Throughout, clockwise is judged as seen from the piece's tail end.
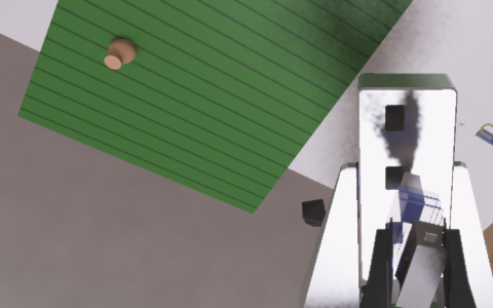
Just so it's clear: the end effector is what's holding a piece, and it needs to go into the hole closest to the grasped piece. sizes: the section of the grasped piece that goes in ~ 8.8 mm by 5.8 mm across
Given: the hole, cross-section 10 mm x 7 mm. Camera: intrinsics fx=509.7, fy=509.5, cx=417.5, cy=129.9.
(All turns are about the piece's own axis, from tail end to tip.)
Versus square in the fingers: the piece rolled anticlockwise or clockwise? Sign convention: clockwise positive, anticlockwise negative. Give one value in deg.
17
